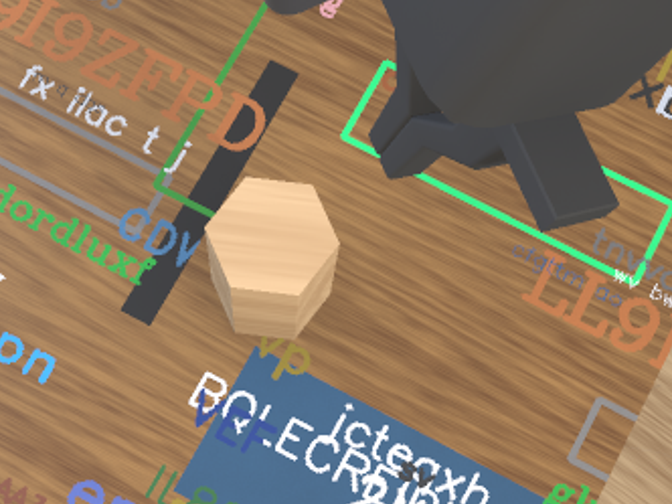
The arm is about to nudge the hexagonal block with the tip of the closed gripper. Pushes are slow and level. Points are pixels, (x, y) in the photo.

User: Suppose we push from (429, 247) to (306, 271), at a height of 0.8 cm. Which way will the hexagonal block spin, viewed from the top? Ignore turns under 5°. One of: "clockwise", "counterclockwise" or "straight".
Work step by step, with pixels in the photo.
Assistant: In the photo, it goes mostly left.
The center of mass is at (271, 263). Projected to the push's height, it's at (271, 278).
The push's line passes through the center of mass.
Pushing left, through the center of mass, slides it with almost no turn.
Answer: straight
